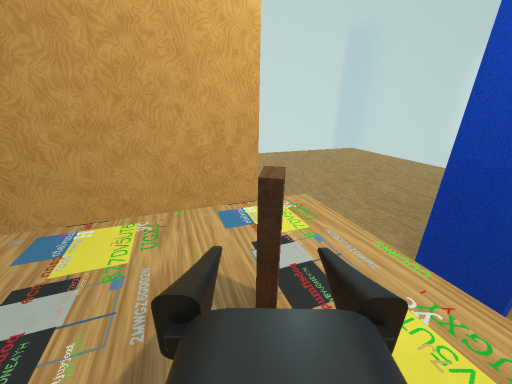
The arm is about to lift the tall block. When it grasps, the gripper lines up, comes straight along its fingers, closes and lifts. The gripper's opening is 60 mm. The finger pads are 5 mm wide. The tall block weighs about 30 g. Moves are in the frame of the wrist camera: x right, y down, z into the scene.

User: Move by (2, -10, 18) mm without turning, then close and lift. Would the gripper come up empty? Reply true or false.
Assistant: false

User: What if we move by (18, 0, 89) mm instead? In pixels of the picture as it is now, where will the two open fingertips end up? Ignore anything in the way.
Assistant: (252, 226) and (310, 227)

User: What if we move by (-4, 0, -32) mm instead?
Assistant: (202, 266) and (327, 267)
